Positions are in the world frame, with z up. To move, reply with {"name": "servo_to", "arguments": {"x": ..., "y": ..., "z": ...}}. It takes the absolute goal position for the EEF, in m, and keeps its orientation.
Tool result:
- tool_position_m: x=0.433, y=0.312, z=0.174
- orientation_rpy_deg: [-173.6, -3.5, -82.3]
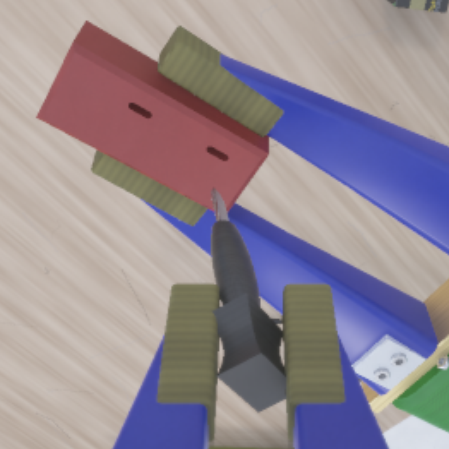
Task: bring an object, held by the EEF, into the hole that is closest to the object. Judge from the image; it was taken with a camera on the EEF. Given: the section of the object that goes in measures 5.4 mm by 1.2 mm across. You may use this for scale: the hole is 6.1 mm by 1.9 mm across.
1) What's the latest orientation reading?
[-173.6, -3.5, -82.3]
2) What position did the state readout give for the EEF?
x=0.433, y=0.312, z=0.174
